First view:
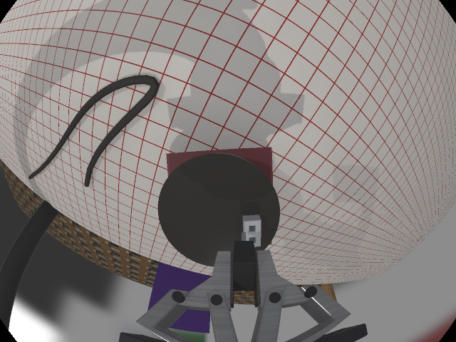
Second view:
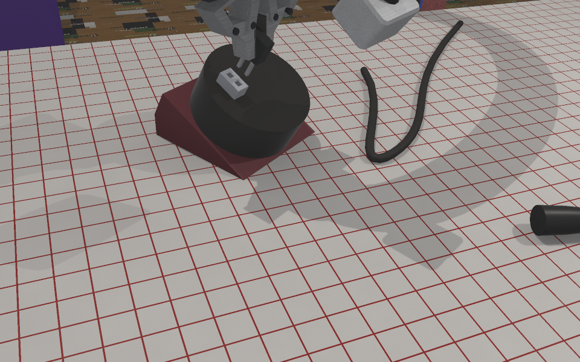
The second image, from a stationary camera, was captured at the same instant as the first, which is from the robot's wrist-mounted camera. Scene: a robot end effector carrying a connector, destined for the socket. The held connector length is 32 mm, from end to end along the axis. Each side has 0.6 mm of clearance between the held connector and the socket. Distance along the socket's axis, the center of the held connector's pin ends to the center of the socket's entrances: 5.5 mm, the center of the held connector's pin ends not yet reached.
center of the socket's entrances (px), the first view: (252, 234)
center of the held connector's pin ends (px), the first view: (243, 240)
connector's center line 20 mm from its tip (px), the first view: (243, 261)
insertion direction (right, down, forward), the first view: [0.04, -0.12, 0.99]
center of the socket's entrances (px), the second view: (234, 79)
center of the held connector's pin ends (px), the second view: (242, 70)
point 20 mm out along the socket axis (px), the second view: (245, 58)
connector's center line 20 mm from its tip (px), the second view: (254, 49)
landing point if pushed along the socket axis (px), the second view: (239, 76)
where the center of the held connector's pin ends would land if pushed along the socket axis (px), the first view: (243, 235)

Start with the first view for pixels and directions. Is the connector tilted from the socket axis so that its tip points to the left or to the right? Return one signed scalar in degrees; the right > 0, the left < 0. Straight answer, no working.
+2

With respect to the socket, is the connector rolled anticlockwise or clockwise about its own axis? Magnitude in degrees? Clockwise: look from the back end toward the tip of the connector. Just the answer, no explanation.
2° clockwise
